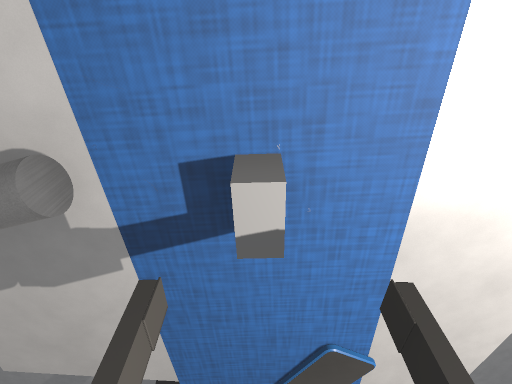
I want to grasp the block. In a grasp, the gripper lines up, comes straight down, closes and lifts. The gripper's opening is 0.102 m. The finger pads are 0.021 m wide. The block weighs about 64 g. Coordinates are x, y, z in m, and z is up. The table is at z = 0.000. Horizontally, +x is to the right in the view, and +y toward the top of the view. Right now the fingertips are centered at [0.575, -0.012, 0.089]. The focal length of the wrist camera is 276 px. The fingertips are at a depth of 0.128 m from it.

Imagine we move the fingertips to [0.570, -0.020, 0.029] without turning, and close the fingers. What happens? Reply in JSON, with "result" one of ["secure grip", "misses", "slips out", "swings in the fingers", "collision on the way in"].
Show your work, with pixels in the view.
Open fingertips: [185, 226] and [338, 227]
Their height above the table: 0.029 m
Way in: clear.
The fingers overlap it by 0.011 m from their tips.
Width at the pads: 0.031 m
Once gripped, the pads press on it head-on.
Weight: about 64 g
Center of mass: [259, 205], 0.011 m horizontally from the middle of where it's gripped
The pads can hold that.
Answer: {"result": "secure grip"}

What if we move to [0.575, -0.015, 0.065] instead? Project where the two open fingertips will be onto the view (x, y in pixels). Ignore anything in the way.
[178, 259] and [365, 261]

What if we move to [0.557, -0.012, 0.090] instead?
[124, 295] and [347, 297]
